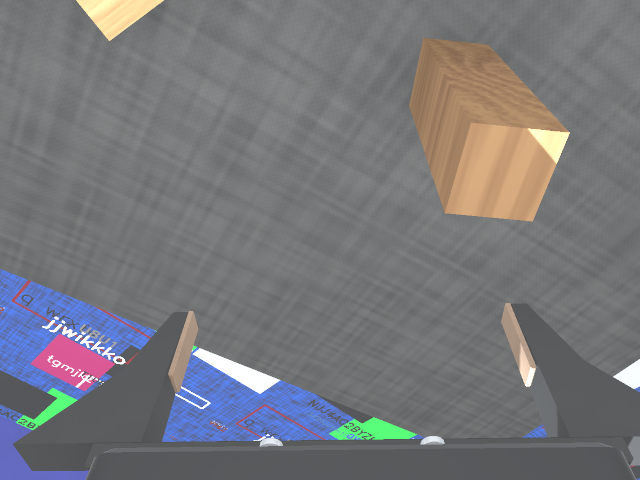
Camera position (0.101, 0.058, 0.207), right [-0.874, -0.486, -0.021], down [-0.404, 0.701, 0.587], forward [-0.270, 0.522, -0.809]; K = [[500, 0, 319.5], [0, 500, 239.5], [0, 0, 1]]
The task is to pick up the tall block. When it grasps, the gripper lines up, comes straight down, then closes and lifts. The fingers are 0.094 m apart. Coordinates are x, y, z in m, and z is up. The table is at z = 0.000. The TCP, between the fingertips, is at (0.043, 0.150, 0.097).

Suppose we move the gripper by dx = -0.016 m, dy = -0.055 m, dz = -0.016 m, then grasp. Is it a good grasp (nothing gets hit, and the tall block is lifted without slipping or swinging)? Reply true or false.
true

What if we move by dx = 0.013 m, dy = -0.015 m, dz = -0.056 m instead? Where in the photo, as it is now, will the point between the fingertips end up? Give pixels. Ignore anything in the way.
(334, 173)

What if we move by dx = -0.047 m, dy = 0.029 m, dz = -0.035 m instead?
(405, 340)

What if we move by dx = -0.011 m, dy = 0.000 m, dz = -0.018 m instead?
(374, 289)
